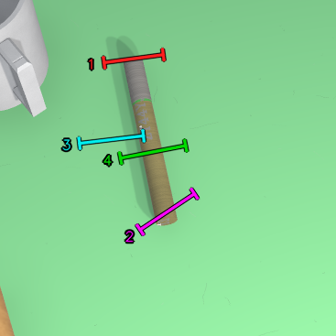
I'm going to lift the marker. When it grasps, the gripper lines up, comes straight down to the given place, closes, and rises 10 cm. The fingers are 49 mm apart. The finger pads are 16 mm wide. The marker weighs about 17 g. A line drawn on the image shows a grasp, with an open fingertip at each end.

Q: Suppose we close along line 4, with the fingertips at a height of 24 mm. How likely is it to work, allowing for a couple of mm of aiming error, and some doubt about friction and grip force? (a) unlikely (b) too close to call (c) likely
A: a
